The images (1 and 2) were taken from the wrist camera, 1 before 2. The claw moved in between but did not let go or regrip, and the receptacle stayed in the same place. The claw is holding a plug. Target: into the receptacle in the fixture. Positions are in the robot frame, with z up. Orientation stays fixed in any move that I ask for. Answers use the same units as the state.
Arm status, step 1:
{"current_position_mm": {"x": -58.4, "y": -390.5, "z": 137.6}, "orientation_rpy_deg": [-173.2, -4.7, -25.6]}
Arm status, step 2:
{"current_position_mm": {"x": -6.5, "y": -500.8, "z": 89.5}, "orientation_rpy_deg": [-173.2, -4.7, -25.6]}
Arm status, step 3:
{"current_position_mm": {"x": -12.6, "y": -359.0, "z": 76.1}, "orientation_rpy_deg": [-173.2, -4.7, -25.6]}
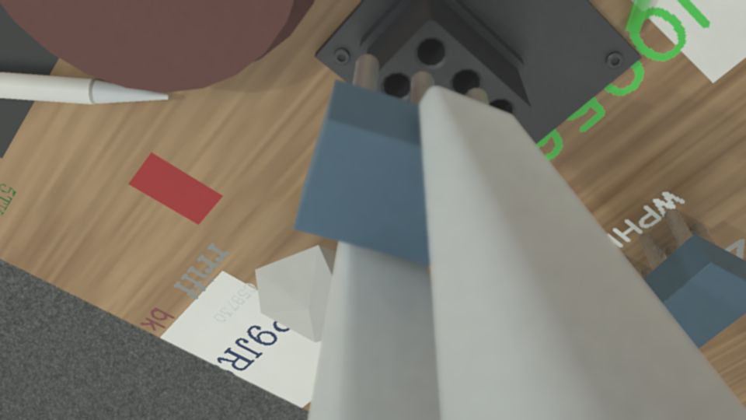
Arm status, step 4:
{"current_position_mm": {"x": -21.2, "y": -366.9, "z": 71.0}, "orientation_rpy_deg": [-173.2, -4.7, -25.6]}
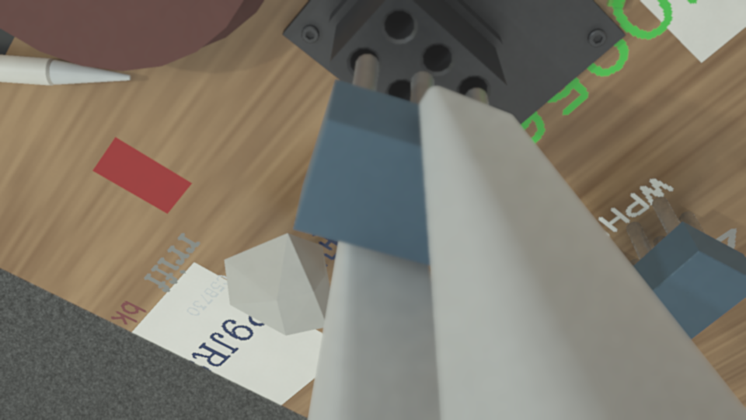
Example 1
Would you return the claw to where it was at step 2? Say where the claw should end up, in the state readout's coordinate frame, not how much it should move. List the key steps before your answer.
Now at {"x": -21.2, "y": -366.9, "z": 71.0}
Move by {"x": 14.7, "y": -133.9, "z": 18.5}
x: -21.2 + 14.7 = -6.5
y: -366.9 - 133.9 = -500.8
z: 71.0 + 18.5 = 89.5
So: {"x": -6.5, "y": -500.8, "z": 89.5}
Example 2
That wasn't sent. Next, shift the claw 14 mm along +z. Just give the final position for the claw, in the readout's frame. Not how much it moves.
{"x": -21.2, "y": -366.9, "z": 85.0}
